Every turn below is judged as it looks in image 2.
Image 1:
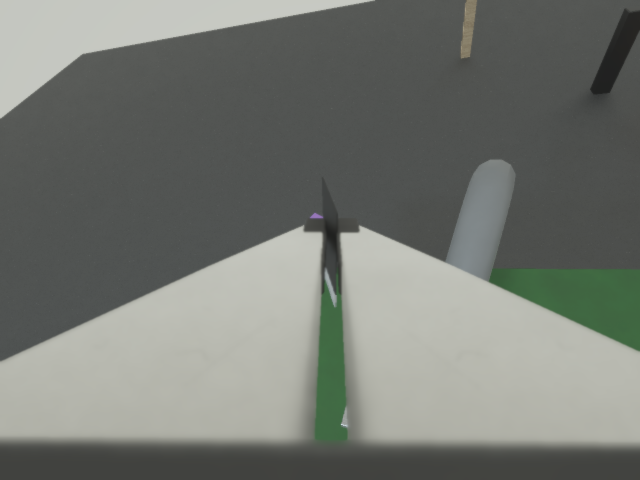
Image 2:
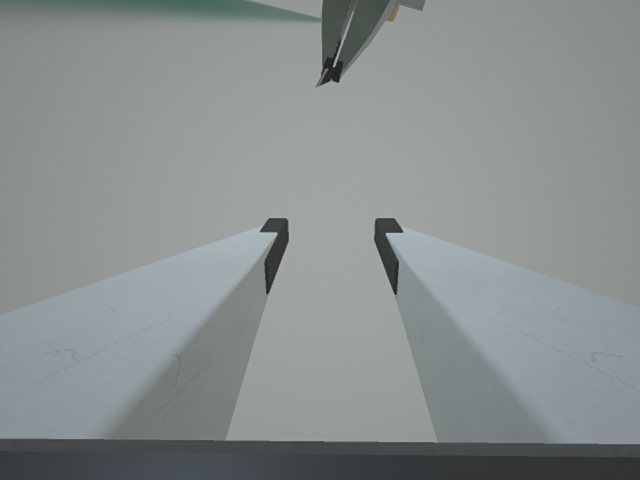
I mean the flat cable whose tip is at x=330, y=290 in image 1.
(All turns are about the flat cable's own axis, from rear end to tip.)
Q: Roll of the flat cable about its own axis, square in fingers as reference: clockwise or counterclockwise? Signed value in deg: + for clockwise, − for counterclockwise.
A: +16
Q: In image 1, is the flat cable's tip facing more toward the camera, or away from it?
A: Away
